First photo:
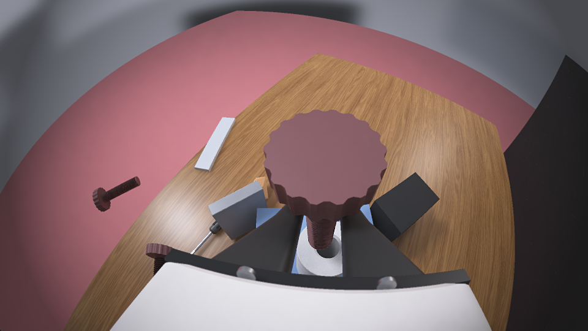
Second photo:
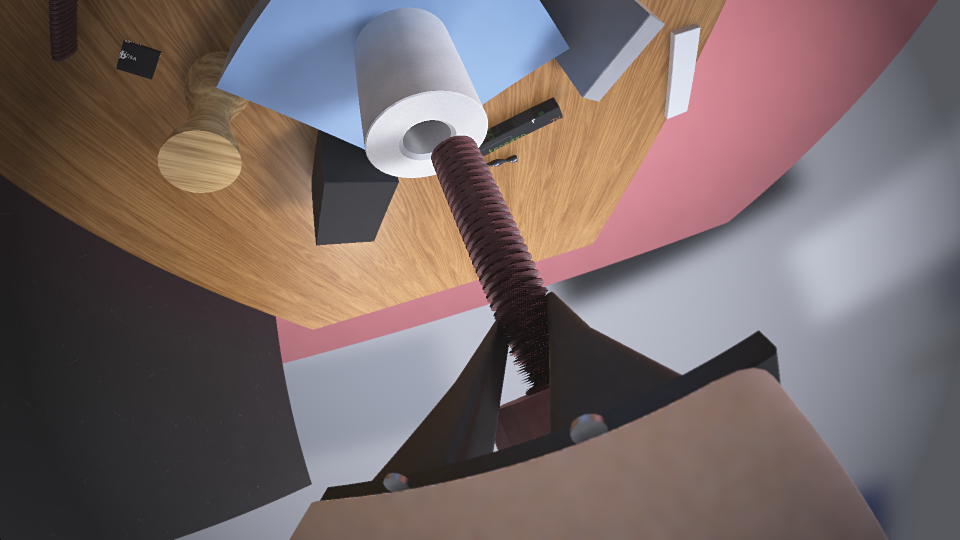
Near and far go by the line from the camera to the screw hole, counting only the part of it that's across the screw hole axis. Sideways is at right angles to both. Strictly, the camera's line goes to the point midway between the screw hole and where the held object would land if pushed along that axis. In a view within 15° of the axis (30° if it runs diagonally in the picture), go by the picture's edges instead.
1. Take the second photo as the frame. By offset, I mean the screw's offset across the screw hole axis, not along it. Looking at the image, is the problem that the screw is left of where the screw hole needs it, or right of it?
It's right of it.
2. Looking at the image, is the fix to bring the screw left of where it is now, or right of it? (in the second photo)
The fix is to bring it left.
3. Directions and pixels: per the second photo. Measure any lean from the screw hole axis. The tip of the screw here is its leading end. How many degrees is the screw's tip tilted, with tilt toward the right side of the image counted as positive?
-4°
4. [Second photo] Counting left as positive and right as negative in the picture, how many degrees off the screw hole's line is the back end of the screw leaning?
-4°
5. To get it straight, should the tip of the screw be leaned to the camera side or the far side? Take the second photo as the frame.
Lean it 2° to the camera side.
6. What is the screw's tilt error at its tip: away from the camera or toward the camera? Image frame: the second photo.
The tip is off by 2° away from the camera.
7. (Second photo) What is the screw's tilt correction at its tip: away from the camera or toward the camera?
The tip needs 2° toward the camera.
